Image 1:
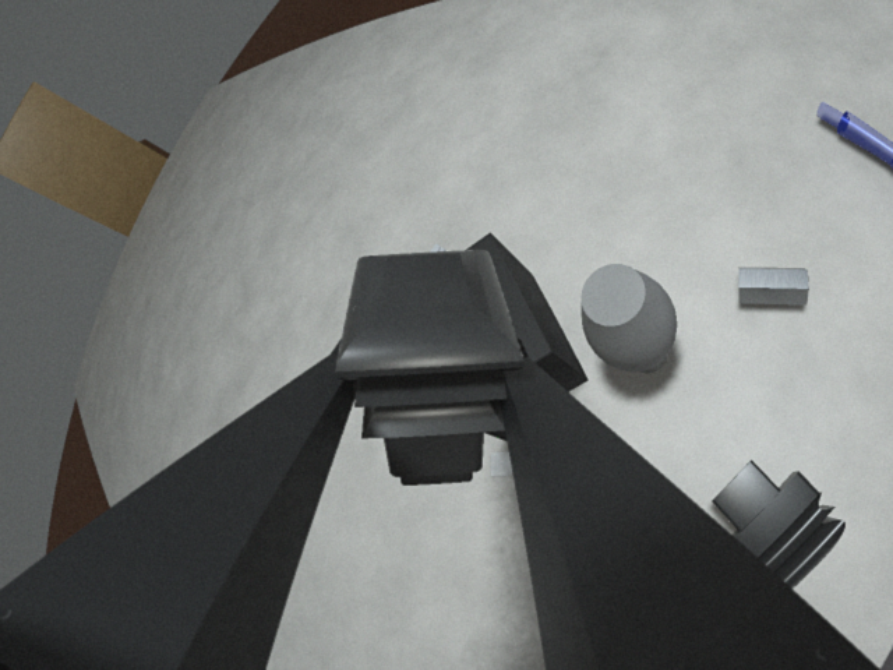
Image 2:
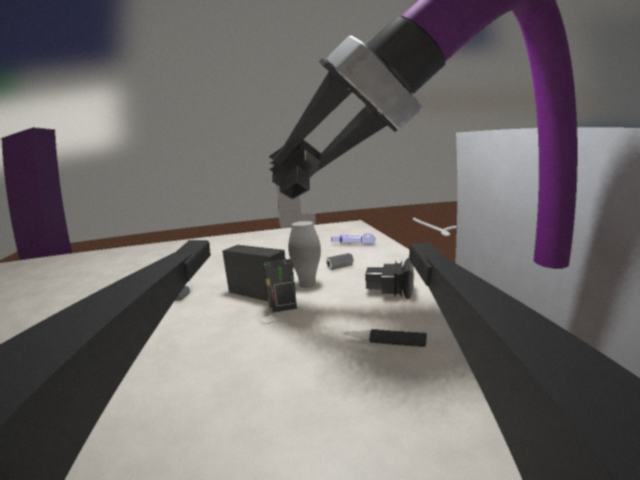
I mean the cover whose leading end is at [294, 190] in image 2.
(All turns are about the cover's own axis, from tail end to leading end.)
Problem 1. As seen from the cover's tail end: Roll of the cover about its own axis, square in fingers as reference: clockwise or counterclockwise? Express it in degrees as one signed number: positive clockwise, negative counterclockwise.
-4
